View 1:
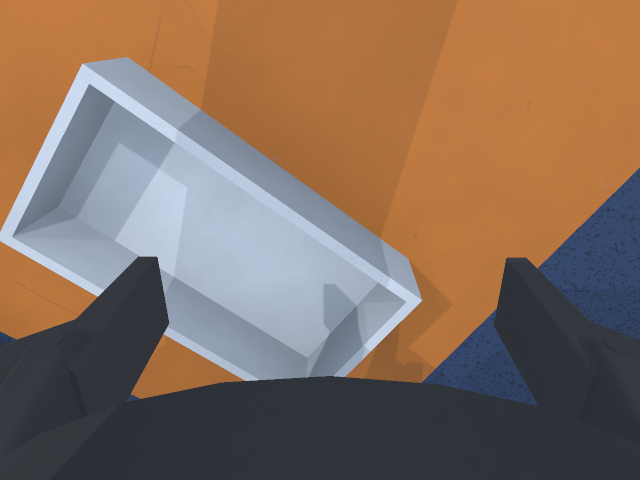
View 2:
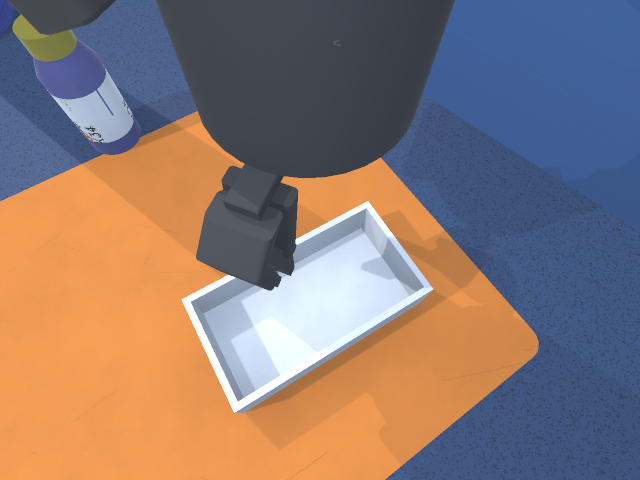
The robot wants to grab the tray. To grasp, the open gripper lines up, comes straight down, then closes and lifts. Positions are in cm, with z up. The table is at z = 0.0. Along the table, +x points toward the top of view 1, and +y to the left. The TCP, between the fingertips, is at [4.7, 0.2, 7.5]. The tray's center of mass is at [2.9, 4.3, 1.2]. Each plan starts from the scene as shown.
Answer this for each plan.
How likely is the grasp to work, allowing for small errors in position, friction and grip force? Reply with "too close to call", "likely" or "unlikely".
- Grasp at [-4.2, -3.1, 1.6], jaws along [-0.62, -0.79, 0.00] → likely
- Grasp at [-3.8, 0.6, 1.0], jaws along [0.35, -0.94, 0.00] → unlikely
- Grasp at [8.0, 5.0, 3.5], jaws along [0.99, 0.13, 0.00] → unlikely
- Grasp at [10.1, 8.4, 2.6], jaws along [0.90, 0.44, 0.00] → likely
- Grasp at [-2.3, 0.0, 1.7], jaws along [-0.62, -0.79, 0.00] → likely
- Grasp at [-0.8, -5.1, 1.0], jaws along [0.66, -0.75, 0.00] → unlikely
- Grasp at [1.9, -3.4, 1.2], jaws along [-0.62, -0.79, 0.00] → unlikely
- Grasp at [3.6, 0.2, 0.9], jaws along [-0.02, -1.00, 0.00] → likely
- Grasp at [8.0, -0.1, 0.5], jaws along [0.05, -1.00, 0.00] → unlikely
